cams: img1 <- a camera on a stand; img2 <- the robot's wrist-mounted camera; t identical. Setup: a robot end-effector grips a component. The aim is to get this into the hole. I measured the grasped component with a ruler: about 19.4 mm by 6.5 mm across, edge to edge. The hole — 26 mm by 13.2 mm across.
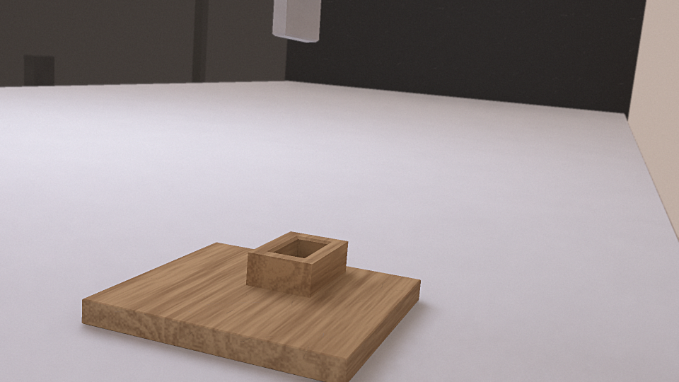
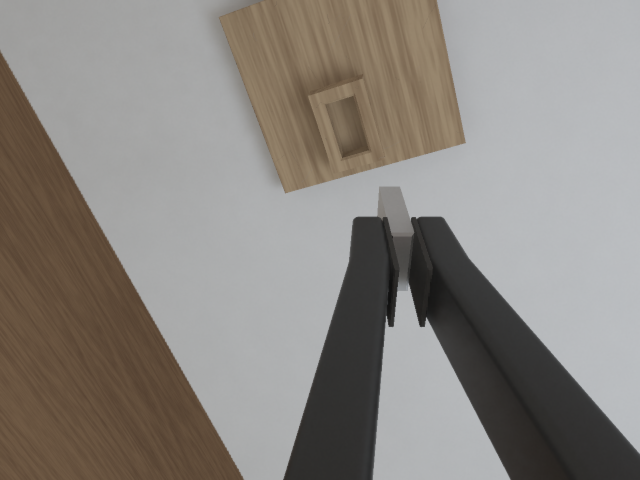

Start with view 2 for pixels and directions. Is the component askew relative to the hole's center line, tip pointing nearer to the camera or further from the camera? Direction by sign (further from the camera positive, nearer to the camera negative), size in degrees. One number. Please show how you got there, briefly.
Tip at [387, 212]
20 mm back along its center line: [394, 245]
If it were straight, that would be at [389, 240]
The difference has a component of 4.6 px further from the camera
At about 3.06 px/mm, that's 4.6 / 3.06 = 1.5 mm
Its back end leans asin(1.5 / 20) = 4° that way, so its tip points nearer to the camera
So: -4
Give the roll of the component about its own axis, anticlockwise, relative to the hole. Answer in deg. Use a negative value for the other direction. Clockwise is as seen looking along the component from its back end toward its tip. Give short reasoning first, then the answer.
Across its tip, its midline runs from [379, 212] to [394, 212]
Matched to the hole, that would run from [379, 214] to [394, 210]
So it's rolled about 18° clockwise
So: -18
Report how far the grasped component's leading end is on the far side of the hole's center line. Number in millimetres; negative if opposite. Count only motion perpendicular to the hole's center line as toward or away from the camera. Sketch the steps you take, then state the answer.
View 2: tip at [387, 212], hole at [347, 128]
View 1: tip at [295, 39], hole at [300, 246]
Let g be the gap along the axis, d the offset away from view 2's camera, and s the offset to the right in view 2
s ≈ 15.6 mm
In view 2 it looks 24.9 mm out along the axis: 0.26 g + 0.96 d - 0.13 s = 24.9
In view 1 it looks 78.6 mm out along the axis: 0.96 g + 0.2 d + 0.17 s = 78.6
Solving: g = 77.7 mm, d = 7.0 mm
So: +7.0
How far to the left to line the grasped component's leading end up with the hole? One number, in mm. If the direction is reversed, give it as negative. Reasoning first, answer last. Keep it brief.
Tip at [387, 212], hole at [347, 128]
Gap along the axis ≈ 77.3 mm
Pushed straight in, it lands at [381, 144]
Its miss has a component of 34.1 px to the right
Scale that way ≈ 2.19 px/mm
Offset = 34.1 / 2.19 = 15.6 mm
So: +15.6
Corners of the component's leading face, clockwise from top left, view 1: [275, 35], [285, 35], [315, 42], [306, 42]
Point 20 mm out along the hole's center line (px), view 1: [304, 195]
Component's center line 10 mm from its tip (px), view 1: [297, 12]
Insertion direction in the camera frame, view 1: [-0.08, 0.98, 0.19]
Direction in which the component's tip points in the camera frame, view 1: [-0.06, 1.00, 0.08]
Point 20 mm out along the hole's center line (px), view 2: [345, 140]
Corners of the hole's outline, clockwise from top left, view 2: [325, 105], [353, 96], [369, 150], [341, 158]
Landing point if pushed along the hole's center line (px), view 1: [282, 234]
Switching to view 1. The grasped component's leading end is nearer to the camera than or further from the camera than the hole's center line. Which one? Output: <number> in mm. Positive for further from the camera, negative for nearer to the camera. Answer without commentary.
+15.6
